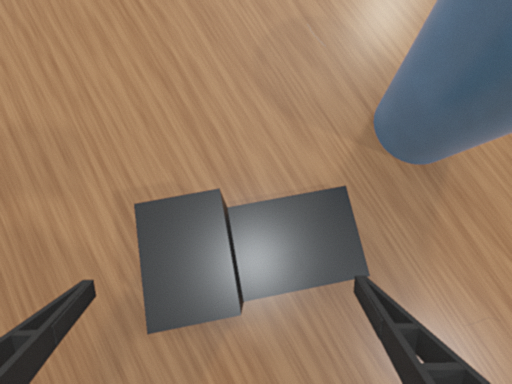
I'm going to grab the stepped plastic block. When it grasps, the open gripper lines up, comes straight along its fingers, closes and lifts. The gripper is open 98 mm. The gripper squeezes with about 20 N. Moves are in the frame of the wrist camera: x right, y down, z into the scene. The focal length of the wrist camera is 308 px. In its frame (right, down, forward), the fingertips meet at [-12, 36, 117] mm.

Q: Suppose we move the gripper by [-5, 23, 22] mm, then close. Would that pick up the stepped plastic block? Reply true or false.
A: false
